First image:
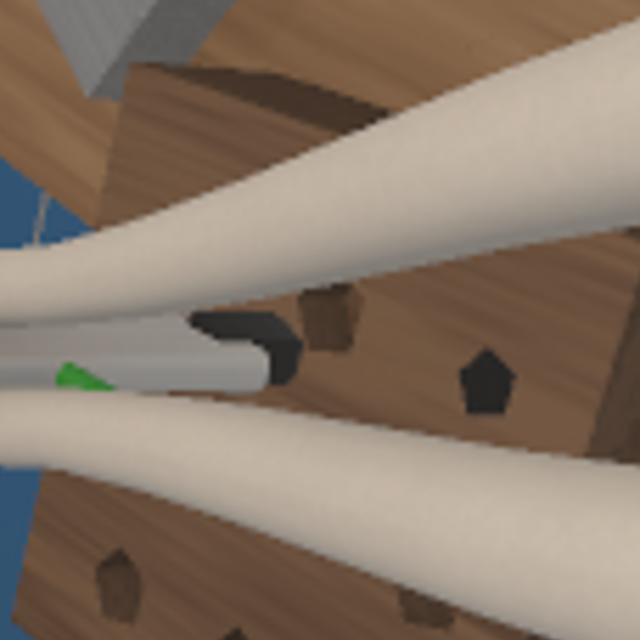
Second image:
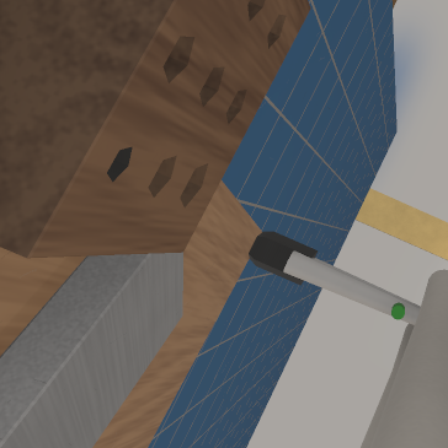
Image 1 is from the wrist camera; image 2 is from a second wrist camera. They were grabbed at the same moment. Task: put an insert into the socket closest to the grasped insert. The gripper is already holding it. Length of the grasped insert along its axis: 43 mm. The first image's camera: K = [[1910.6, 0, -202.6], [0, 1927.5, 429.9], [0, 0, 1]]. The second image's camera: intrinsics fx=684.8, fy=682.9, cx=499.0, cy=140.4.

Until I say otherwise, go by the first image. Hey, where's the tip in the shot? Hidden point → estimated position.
[282, 350]
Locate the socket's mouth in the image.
[486, 385]
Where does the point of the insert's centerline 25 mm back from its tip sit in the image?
[54, 355]
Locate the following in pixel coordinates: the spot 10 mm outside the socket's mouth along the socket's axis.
[411, 387]
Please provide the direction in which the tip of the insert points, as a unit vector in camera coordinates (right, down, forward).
[0.86, -0.03, 0.50]
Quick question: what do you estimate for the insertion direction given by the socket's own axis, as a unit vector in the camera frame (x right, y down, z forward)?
[0.87, -0.03, 0.50]
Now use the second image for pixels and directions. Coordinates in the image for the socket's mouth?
[120, 163]
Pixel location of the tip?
[255, 244]
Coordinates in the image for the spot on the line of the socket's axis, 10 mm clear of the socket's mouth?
[175, 187]
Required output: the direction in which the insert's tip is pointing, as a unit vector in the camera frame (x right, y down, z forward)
[-0.91, -0.42, -0.06]
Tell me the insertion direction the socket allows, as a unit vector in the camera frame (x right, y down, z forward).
[-0.91, -0.41, -0.07]
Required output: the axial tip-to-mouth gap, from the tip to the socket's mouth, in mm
26.5 mm
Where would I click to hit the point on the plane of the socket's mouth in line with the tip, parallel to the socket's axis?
[111, 182]
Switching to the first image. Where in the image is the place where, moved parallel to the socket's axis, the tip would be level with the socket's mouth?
[491, 347]
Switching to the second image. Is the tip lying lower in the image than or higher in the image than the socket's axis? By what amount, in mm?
Lower, 3.5 mm
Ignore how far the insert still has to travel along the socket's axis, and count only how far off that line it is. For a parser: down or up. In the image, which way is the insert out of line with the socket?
down
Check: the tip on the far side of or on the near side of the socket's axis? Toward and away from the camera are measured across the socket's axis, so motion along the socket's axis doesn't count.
Far side
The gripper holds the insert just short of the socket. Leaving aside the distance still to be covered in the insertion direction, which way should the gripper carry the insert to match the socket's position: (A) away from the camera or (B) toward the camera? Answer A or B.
B
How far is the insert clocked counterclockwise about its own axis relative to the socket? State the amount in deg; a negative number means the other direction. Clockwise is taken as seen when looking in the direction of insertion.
-1
